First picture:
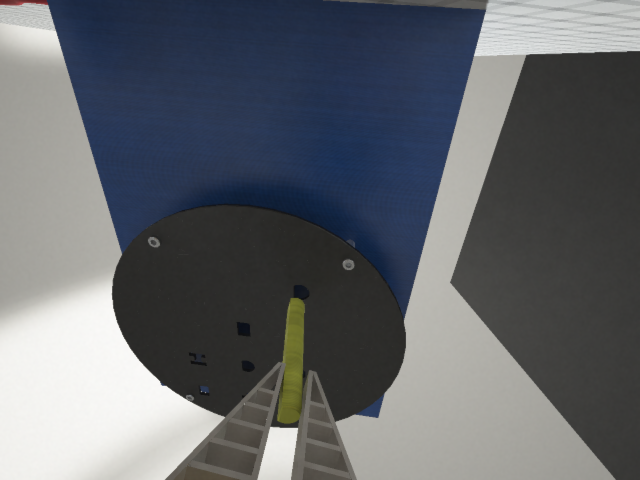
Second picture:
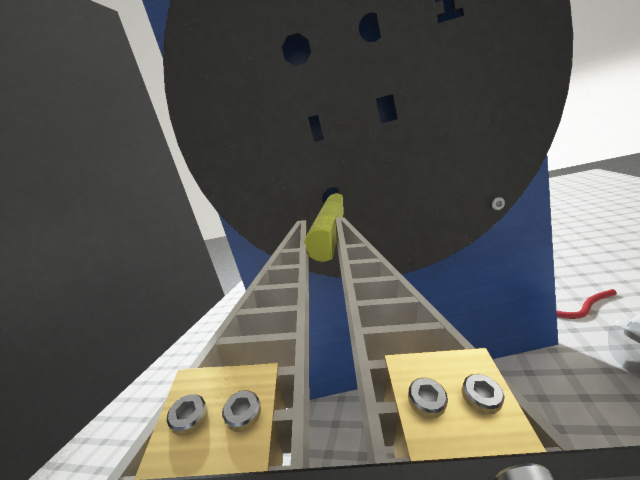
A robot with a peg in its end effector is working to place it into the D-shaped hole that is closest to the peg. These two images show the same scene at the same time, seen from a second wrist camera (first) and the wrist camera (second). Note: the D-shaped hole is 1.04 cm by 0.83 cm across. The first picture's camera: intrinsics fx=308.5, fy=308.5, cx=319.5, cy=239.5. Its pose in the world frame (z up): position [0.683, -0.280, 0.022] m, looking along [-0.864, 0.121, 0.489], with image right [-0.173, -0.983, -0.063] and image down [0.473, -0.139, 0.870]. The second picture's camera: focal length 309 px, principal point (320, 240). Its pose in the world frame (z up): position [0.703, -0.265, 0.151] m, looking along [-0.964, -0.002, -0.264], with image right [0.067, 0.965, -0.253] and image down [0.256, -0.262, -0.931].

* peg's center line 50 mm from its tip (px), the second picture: (324, 237)
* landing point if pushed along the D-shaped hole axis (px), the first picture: (298, 290)
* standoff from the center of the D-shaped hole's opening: 0.0111 m
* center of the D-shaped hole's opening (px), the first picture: (299, 292)
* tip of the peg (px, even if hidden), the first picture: (294, 304)
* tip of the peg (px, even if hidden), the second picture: (336, 204)
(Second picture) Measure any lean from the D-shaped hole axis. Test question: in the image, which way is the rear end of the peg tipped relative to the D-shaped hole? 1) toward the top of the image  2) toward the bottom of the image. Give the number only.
2
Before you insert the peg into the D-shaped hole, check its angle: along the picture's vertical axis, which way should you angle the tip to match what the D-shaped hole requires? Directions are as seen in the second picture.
Down
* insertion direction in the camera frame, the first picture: [0.11, -0.48, 0.87]
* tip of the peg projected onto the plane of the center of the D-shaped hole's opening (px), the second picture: (335, 200)
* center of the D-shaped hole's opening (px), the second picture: (333, 198)
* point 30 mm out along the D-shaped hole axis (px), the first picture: (288, 334)
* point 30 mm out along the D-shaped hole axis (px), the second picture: (337, 209)
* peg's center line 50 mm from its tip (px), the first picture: (288, 396)
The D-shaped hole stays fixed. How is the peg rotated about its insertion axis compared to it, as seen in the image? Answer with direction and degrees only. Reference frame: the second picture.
clockwise 11 degrees
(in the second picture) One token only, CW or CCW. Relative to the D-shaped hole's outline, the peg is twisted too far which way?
CW
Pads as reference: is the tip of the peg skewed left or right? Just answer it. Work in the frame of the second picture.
right
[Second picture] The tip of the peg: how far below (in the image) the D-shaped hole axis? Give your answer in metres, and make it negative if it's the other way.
0.0011
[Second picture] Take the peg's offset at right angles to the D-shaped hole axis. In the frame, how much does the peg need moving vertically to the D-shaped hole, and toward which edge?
1.1 mm, toward the top edge
